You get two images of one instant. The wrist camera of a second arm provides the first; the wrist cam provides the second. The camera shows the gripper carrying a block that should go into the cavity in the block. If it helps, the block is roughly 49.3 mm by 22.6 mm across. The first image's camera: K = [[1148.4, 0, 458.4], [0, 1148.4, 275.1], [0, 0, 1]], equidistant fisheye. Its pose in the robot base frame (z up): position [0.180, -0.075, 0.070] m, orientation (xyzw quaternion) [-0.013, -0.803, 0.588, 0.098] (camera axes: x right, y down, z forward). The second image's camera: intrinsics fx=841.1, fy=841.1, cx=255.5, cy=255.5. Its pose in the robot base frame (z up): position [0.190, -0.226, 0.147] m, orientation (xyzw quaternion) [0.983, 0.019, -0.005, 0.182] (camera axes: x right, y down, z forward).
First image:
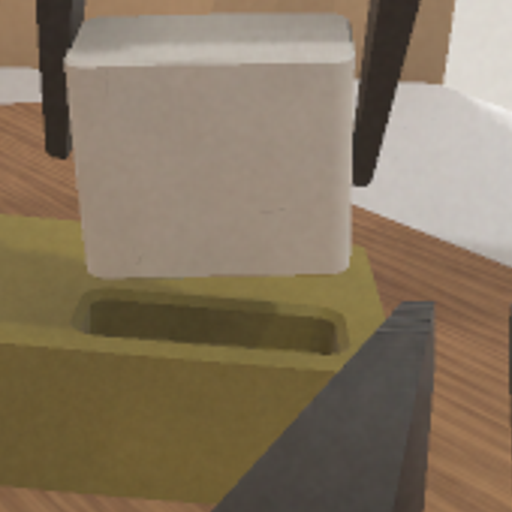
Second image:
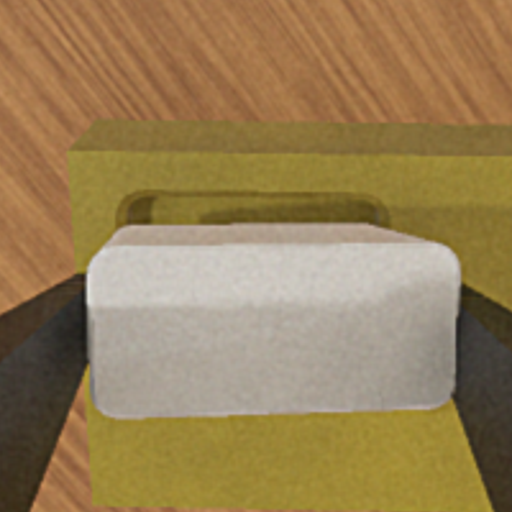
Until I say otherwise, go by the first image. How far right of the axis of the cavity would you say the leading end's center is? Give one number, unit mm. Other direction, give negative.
0

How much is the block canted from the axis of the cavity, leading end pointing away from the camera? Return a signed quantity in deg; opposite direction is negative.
15
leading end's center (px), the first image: x=219, y=246
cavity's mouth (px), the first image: x=211, y=319
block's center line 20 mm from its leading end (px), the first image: x=215, y=153
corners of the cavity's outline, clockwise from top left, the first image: x=93, y=289, x=334, y=310, x=342, y=352, x=76, y=330
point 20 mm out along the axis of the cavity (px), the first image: x=219, y=221
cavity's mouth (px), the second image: x=252, y=256
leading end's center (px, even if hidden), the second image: x=248, y=286
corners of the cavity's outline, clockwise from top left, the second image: x=123, y=198, x=382, y=202, x=375, y=312, x=129, y=308
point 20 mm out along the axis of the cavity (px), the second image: x=249, y=297
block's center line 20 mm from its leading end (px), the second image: x=260, y=303
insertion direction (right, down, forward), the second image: [0.02, -0.36, 0.93]
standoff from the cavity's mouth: 15 mm
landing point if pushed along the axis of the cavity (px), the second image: x=250, y=256
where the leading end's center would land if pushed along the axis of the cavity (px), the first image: x=213, y=320
